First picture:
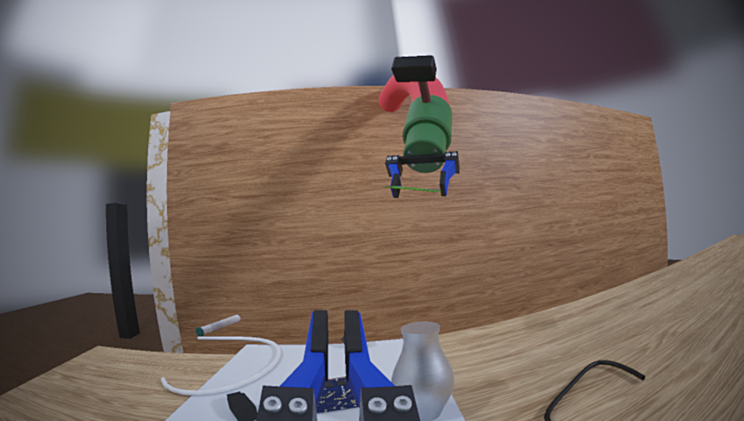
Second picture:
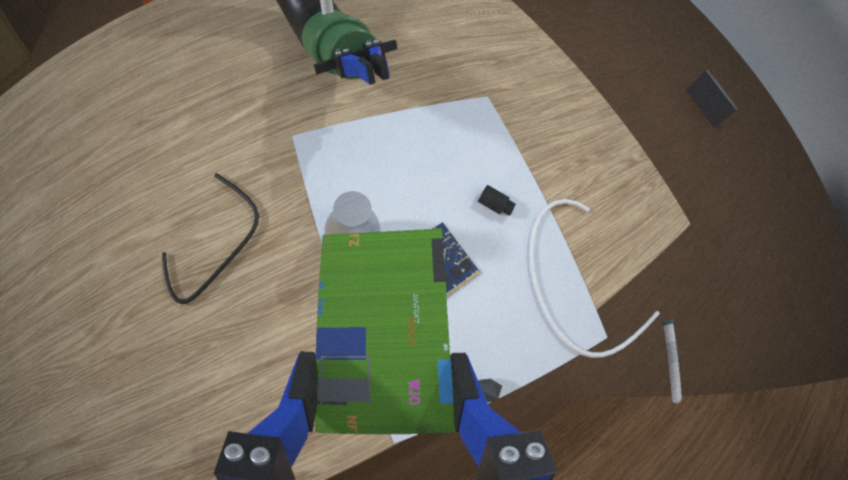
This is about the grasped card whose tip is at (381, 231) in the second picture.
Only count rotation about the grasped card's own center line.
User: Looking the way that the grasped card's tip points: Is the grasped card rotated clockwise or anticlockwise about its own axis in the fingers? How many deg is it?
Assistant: anticlockwise, 8 degrees
